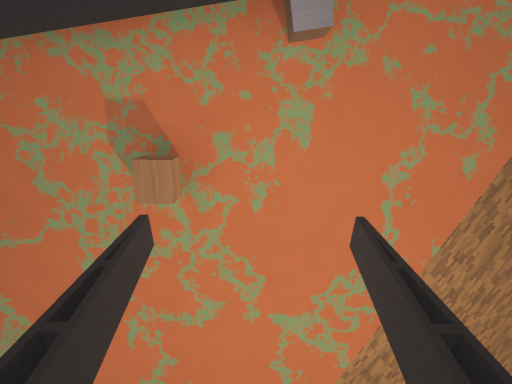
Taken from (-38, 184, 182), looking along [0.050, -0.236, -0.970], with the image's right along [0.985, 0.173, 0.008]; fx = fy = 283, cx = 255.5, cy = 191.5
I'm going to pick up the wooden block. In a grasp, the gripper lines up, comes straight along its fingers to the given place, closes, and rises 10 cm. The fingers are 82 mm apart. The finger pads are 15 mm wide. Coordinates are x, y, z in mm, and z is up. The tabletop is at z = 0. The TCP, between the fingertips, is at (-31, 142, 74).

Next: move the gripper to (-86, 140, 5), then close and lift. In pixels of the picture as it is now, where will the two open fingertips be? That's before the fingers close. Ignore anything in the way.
(102, 177) and (232, 179)

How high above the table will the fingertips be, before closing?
5 mm

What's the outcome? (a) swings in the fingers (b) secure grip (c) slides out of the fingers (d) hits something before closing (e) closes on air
b

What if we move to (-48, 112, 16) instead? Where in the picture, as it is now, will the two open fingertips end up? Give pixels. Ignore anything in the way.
(152, 235) and (283, 236)

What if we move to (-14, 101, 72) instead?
(183, 316) and (365, 318)
